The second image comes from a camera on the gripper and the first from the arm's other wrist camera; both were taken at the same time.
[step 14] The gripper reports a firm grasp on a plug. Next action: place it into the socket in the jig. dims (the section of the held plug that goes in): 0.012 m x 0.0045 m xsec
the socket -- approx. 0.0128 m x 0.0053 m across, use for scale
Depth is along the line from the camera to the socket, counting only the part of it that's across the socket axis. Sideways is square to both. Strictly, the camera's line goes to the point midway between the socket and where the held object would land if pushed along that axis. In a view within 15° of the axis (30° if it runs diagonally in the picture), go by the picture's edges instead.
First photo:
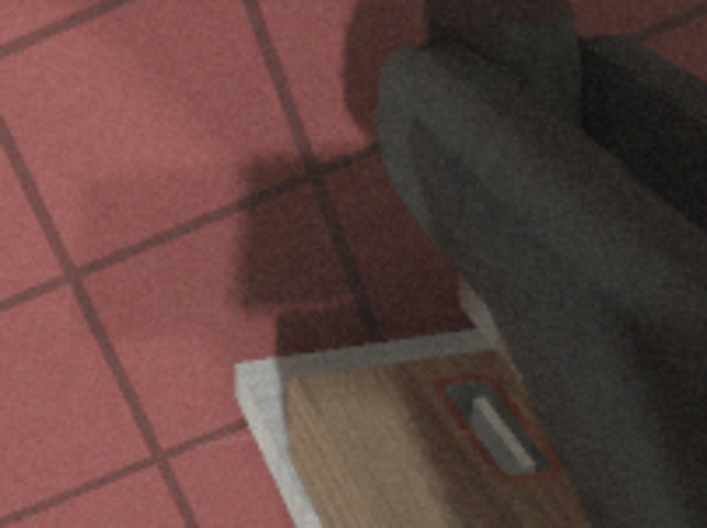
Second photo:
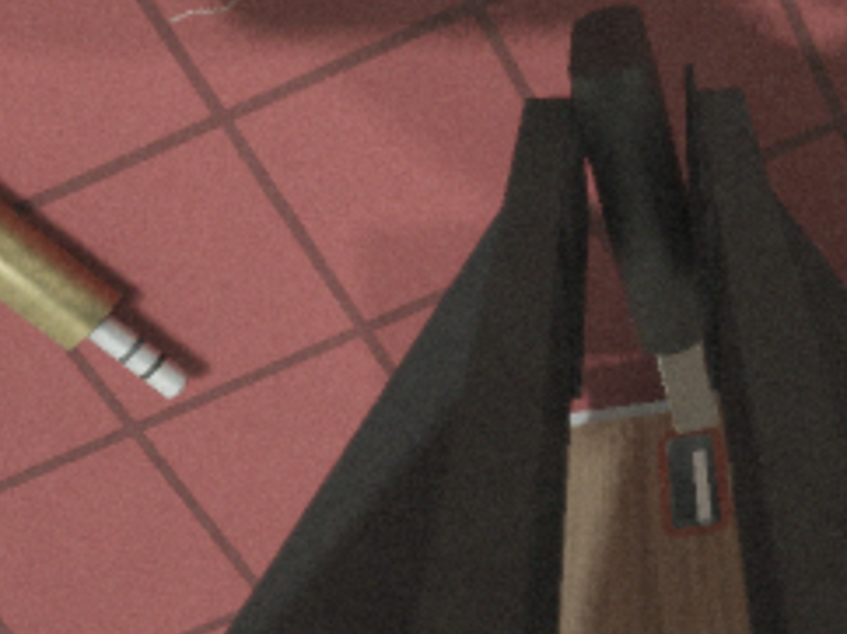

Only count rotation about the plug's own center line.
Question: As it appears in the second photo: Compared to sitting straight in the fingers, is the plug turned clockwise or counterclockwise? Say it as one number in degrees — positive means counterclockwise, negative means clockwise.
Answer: 0
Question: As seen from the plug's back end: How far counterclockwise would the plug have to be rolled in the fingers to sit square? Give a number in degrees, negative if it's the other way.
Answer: 0
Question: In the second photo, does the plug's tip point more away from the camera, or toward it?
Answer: away
